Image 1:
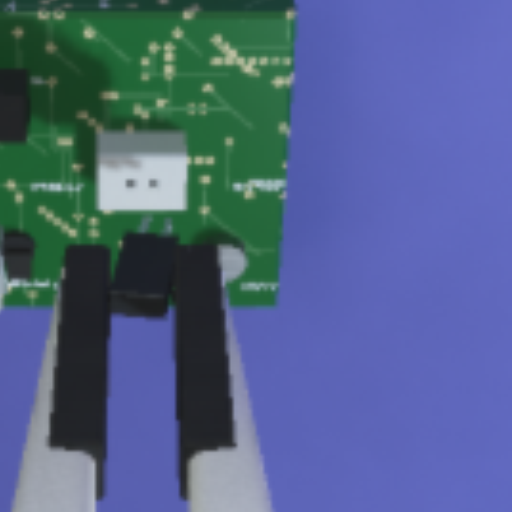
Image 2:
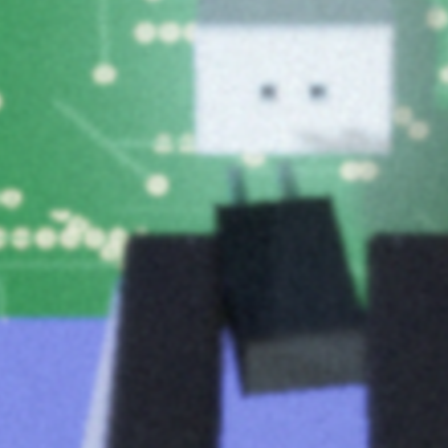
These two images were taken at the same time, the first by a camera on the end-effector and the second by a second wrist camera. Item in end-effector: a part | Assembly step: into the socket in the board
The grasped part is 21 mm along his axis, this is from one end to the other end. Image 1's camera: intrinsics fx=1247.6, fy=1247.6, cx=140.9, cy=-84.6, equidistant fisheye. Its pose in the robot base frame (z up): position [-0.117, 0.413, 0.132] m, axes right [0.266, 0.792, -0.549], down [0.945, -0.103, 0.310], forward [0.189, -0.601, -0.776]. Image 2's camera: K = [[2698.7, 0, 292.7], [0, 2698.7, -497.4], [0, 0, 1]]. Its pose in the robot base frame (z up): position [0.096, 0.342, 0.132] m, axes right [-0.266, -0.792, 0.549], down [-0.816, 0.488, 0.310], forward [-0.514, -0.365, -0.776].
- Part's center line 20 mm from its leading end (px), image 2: (302, 354)
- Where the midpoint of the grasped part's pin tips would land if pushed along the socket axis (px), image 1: (157, 185)

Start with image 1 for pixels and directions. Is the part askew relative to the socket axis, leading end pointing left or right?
Right

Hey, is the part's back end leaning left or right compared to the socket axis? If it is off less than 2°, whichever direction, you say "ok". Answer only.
Left
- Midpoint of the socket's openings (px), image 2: (294, 93)
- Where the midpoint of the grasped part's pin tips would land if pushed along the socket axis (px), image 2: (260, 91)
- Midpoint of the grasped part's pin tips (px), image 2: (258, 168)
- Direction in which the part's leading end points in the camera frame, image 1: [0.15, -0.38, 0.91]
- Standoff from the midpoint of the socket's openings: 0.0093 m
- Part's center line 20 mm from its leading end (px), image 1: (138, 302)
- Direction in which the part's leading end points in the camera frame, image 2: [-0.15, -0.35, 0.92]

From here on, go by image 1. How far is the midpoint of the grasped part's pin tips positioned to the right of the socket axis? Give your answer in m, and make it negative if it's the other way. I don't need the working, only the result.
0.0025

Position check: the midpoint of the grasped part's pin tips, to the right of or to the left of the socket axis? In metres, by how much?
Right, 0.0025 m
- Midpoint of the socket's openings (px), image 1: (141, 184)
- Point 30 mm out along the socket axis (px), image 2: (294, 370)
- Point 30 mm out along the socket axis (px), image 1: (141, 304)
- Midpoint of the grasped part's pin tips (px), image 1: (158, 218)
